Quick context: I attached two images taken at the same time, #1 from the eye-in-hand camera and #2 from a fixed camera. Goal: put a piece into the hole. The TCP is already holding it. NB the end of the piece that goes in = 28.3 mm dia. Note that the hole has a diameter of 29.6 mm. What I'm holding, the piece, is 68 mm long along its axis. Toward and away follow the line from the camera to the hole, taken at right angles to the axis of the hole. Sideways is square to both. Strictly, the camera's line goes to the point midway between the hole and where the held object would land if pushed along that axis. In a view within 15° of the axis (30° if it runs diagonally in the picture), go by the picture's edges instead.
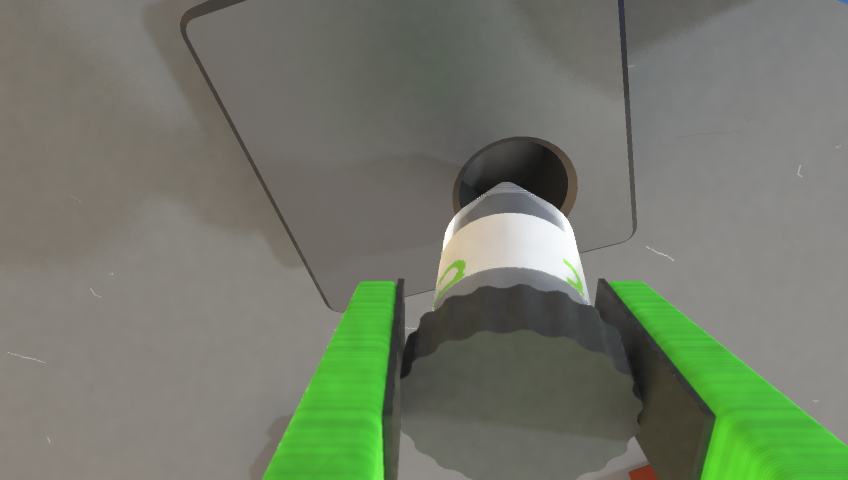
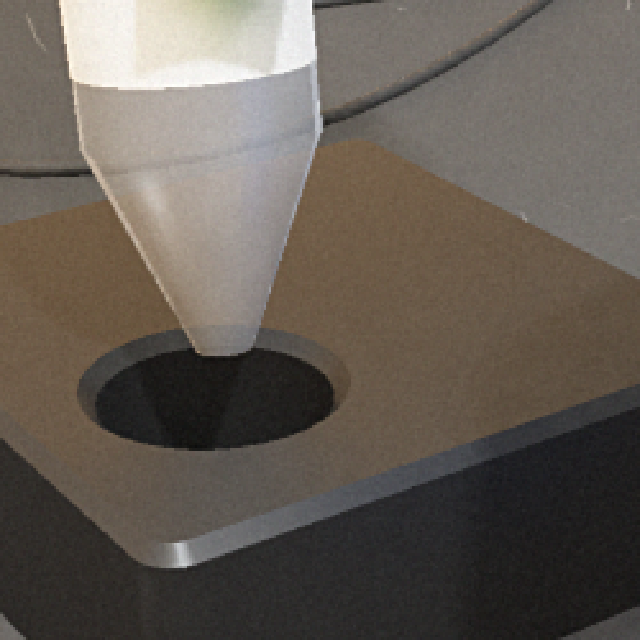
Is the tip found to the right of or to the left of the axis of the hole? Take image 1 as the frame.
left
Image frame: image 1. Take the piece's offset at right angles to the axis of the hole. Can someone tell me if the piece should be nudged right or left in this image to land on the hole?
It should be nudged right.
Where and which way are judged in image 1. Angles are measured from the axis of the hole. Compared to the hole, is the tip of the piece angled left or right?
Right.
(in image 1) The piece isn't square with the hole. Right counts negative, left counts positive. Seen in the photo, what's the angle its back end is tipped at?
8°
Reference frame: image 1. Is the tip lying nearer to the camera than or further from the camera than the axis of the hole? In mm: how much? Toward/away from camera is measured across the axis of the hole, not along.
nearer, 3 mm
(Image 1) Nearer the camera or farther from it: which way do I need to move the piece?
Farther from it.
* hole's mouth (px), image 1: (514, 195)
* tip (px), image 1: (506, 194)
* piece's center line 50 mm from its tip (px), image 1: (510, 329)
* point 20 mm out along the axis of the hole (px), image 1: (531, 236)
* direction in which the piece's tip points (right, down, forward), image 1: [0.12, -0.55, 0.82]
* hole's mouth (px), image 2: (214, 383)
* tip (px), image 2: (224, 347)
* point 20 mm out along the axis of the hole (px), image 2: (203, 229)
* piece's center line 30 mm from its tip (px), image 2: (197, 97)
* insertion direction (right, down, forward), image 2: [0.00, 0.81, 0.59]
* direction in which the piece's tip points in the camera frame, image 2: [0.06, 0.88, 0.47]
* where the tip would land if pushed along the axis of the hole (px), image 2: (226, 370)
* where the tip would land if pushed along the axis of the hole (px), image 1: (504, 188)
